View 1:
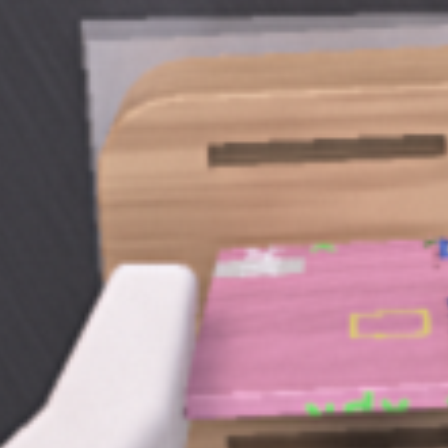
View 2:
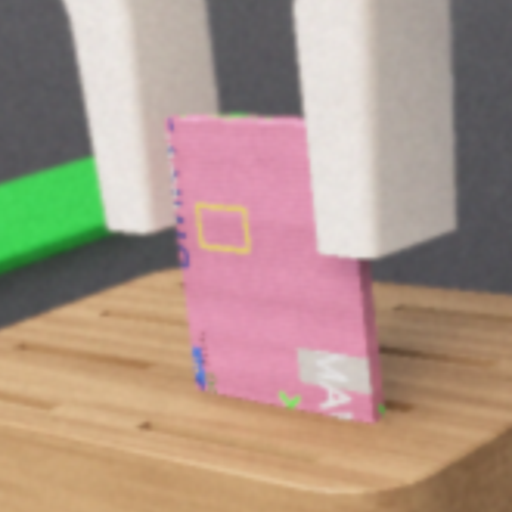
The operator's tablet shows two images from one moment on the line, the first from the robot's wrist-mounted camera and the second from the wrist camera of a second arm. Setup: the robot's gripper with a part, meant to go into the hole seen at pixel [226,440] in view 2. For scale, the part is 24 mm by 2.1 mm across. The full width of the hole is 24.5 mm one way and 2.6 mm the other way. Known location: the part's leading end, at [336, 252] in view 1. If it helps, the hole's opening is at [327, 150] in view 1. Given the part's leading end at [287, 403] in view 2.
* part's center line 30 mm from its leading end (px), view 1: [327, 391]

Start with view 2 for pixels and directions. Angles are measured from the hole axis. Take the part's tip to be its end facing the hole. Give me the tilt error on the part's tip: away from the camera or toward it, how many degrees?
Away from the camera, 2°

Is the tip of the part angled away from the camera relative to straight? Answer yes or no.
yes

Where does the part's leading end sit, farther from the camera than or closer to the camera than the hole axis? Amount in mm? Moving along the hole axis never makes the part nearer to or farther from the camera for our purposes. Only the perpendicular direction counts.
farther, 8.5 mm

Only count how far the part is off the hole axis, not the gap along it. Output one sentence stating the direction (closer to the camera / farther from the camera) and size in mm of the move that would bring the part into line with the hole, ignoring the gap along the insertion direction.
Move it 8.5 mm closer to the camera.
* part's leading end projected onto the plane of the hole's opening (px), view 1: [336, 250]
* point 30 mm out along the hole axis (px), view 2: [193, 161]

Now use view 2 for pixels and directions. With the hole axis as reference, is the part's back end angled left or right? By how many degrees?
0 deg
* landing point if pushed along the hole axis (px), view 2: [287, 408]
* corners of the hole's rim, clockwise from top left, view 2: [133, 427], [149, 420], [327, 455], [312, 463]

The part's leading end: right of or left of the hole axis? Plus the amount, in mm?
right, 6.9 mm

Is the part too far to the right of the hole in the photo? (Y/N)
Y

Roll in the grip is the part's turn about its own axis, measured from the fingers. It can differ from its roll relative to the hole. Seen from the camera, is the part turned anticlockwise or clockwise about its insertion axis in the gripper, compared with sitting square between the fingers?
Anticlockwise

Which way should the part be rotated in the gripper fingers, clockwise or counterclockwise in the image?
Clockwise
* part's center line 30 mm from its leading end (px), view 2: [257, 137]
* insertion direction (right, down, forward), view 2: [0.13, 0.98, 0.17]
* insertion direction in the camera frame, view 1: [0.00, -0.19, 0.98]

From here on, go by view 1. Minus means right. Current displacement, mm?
-0.9 mm

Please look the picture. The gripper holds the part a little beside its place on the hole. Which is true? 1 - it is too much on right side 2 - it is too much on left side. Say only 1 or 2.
1

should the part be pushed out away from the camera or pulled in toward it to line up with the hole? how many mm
pulled in toward the camera, 10.9 mm
